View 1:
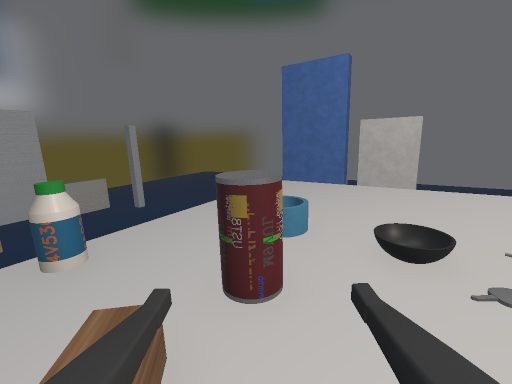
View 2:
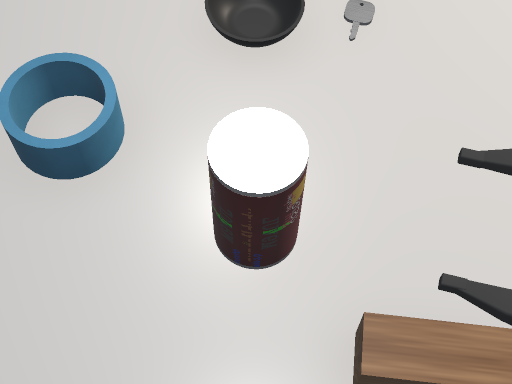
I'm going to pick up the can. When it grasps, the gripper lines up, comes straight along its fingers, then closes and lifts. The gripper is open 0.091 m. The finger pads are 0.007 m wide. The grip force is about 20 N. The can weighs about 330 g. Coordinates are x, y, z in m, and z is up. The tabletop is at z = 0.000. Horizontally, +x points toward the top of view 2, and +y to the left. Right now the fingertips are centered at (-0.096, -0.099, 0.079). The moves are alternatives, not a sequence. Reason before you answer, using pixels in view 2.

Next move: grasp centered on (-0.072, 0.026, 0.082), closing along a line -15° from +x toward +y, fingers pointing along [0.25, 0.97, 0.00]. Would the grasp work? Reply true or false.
Open fingertips: (250, 239) and (282, 129)
Their height above the table: 0.082 m
Way in: clear.
The fingers overlap it by 0.026 m from their tips.
Width at the pads: 0.063 m
Once gripped, the pads press on it about 15° from head-on.
Weight: about 330 g
Center of mass: (256, 193)
The pads can hold that.
Answer: true

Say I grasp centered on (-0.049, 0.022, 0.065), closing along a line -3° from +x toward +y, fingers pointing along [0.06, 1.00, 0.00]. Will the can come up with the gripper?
Open fingertips: (268, 222) and (274, 115)
Their height above the table: 0.065 m
Way in: a finger hits the can at (285, 226).
Answer: No
